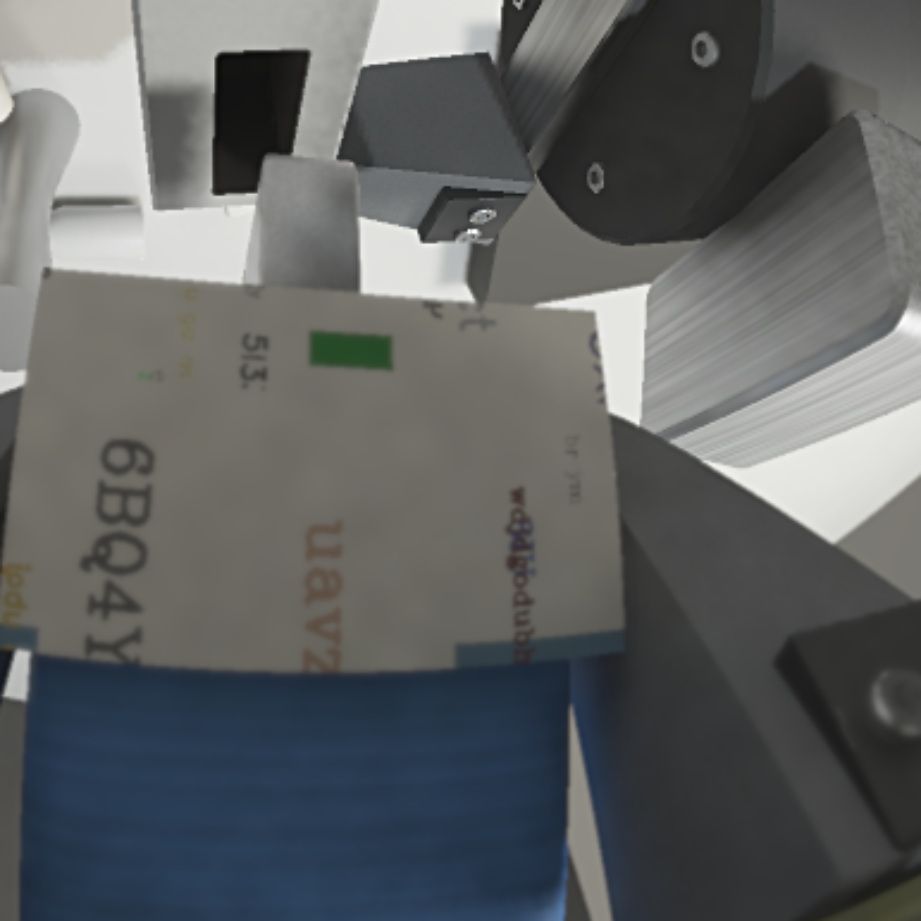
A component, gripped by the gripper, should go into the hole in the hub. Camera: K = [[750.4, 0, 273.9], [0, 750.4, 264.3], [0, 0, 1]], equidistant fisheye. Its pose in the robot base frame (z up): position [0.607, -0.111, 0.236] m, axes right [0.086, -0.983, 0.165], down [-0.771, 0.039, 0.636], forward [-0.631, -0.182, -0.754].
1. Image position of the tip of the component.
[292, 226]
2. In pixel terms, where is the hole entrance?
[255, 131]
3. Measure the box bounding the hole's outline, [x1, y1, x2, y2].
[211, 48, 312, 195]
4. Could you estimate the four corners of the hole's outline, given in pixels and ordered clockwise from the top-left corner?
[215, 51], [312, 48], [285, 191], [211, 195]
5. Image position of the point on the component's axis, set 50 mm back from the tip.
[281, 634]
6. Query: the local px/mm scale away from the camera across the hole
4.3
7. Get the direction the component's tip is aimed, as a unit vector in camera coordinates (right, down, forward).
[0.03, -0.88, 0.47]
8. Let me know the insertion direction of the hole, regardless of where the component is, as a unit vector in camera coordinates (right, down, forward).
[-0.11, -0.90, 0.42]
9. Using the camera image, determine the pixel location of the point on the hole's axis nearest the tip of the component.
[265, 214]
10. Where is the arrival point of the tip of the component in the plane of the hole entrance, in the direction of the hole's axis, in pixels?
[280, 144]
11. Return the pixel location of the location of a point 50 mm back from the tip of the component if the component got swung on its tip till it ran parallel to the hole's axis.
[347, 629]
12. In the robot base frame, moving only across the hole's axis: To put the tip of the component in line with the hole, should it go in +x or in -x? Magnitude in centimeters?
+x, 0.29 cm
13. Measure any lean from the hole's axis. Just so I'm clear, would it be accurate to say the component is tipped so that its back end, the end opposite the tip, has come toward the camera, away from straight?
Yes
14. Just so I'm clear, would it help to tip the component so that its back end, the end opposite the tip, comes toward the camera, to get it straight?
No
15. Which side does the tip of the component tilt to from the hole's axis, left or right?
Right
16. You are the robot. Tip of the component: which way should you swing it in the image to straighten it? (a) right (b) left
b
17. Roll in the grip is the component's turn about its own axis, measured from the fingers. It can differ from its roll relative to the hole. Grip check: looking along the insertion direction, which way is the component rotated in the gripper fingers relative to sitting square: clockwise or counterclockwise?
Clockwise
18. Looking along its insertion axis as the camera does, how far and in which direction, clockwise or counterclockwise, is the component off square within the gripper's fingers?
It's 8° clockwise off square in the fingers.
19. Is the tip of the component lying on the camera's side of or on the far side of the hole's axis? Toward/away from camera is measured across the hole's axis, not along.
Far side
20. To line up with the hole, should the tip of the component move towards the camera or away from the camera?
Towards
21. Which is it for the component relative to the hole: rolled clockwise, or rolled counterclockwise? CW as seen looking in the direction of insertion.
Clockwise
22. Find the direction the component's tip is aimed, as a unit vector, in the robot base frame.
[0.38, -0.15, -0.91]
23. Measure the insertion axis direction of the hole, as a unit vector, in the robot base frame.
[0.42, 0.00, -0.91]
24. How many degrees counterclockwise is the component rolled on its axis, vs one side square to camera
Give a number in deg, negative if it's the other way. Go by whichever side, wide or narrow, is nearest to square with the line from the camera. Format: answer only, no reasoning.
-7
